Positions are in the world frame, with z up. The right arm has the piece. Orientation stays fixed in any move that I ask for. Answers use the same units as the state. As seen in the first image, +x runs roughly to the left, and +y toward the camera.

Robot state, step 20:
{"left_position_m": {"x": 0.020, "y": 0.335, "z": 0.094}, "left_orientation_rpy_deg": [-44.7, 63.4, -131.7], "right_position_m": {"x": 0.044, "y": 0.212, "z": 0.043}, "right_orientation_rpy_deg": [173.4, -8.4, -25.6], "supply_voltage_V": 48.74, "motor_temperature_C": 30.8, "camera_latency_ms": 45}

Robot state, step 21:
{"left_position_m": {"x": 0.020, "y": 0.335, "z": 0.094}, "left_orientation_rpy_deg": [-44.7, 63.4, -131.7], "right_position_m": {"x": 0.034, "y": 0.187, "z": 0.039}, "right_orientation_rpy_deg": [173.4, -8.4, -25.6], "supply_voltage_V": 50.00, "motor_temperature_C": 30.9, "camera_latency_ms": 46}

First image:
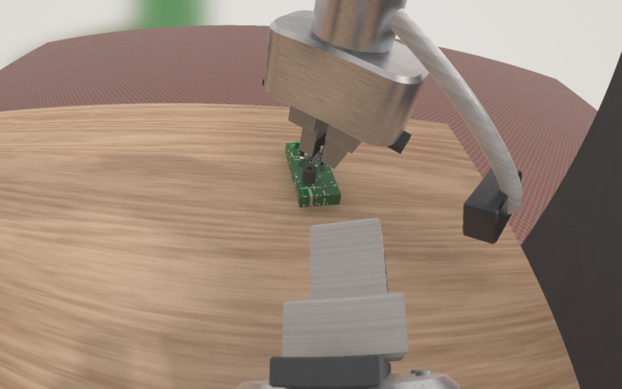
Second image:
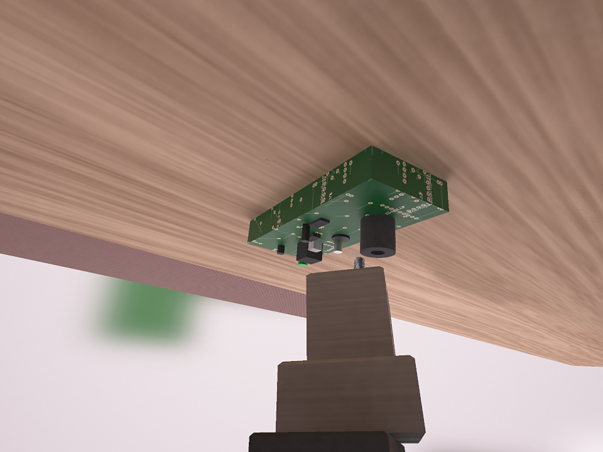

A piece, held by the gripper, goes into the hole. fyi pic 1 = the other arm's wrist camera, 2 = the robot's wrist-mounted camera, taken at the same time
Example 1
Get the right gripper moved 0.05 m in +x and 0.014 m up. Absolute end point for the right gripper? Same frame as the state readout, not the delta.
{"x": 0.084, "y": 0.187, "z": 0.053}
